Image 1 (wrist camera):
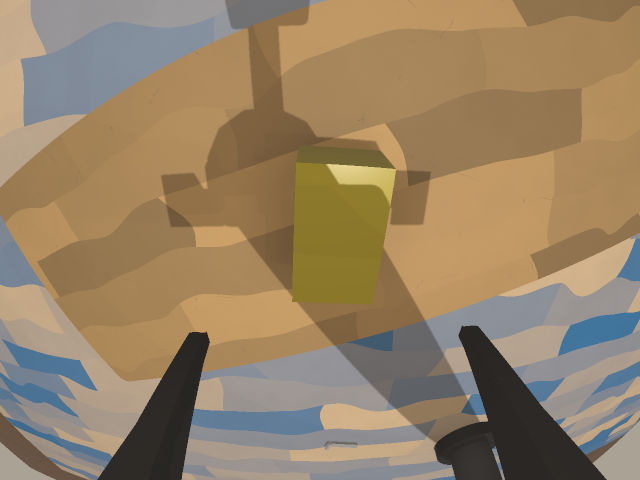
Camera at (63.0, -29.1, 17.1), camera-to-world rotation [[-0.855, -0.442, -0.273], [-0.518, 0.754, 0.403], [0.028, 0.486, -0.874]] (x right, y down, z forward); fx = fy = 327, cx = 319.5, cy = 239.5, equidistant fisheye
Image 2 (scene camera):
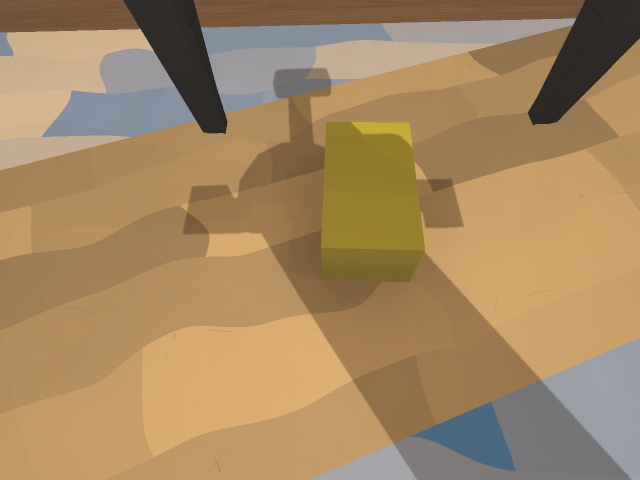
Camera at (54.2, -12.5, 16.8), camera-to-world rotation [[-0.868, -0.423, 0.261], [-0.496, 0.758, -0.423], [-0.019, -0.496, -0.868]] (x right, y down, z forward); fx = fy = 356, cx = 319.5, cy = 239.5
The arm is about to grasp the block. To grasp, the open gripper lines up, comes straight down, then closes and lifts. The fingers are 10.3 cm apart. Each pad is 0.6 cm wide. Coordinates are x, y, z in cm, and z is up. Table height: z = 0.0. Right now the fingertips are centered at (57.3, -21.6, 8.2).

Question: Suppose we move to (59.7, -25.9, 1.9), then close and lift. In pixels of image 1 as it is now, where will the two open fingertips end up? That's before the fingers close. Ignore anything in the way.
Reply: (229, 168) and (435, 168)

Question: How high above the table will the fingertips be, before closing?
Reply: 1.9 cm

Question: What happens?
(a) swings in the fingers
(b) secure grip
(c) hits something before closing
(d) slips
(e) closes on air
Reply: b

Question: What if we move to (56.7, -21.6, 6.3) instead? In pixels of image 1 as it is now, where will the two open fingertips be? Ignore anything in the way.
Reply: (231, 311) and (454, 306)

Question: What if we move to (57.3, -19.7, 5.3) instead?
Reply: (209, 317) and (413, 315)
